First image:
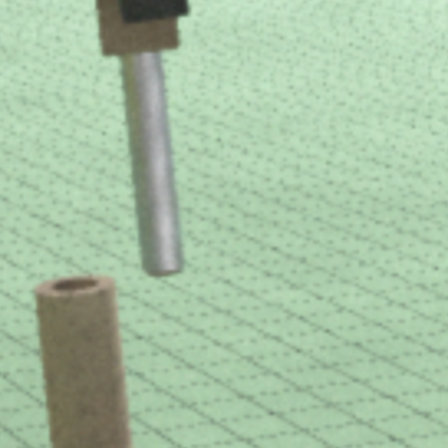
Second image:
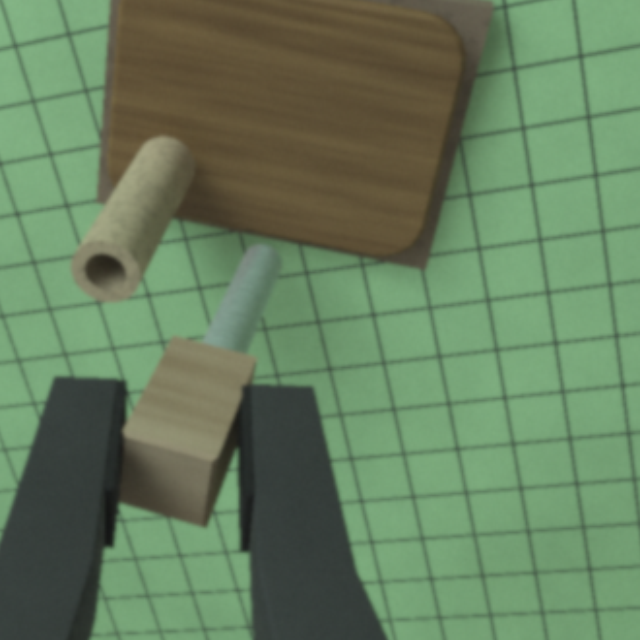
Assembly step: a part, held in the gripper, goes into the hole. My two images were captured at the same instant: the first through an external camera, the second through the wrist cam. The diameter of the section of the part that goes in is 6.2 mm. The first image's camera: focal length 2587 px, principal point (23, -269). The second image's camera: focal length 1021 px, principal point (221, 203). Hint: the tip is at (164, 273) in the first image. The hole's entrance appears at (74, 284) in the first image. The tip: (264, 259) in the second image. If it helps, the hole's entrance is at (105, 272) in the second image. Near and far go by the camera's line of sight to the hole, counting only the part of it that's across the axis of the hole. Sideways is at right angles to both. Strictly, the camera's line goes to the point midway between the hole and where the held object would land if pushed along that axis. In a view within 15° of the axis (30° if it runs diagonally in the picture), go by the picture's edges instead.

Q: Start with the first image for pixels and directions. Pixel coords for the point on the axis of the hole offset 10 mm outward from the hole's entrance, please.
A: (67, 220)

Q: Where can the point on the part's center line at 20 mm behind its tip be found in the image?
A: (149, 132)

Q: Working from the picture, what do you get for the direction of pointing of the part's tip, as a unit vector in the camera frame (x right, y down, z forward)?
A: [0.10, 0.99, -0.04]

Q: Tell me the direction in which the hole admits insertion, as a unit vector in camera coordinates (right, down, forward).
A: [0.11, 0.99, 0.02]

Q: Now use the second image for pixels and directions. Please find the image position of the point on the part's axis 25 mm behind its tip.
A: (224, 349)

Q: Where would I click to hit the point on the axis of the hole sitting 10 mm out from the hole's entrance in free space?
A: (87, 303)

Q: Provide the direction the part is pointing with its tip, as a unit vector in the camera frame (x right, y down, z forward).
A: [0.26, -0.44, 0.86]

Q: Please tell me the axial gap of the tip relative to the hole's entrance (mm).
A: 6.8

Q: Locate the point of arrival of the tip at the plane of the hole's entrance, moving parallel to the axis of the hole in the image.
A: (270, 237)

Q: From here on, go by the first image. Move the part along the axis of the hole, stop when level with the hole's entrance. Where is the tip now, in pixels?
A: (169, 321)

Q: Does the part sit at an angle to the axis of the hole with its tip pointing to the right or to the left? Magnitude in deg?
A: 0°

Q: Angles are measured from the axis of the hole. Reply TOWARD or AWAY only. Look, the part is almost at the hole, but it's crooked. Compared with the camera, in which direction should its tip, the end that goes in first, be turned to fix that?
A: AWAY

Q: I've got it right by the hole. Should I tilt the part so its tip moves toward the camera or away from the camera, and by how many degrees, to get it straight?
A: Tip away from the camera, 4°

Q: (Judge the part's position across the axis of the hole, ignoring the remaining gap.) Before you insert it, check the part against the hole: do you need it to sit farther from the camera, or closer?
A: Farther

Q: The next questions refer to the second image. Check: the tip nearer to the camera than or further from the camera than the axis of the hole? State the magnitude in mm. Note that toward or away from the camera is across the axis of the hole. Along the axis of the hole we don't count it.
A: 19.7 mm nearer
